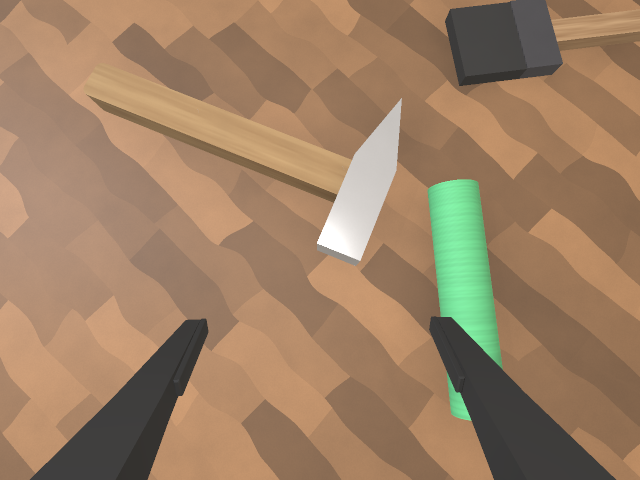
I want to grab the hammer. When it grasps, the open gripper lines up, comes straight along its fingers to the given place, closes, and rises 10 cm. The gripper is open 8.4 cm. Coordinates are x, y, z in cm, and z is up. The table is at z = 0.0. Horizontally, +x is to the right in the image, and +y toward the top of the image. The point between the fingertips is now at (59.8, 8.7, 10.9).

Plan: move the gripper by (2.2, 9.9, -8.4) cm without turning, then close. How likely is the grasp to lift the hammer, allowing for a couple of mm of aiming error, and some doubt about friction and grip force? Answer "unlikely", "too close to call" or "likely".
too close to call
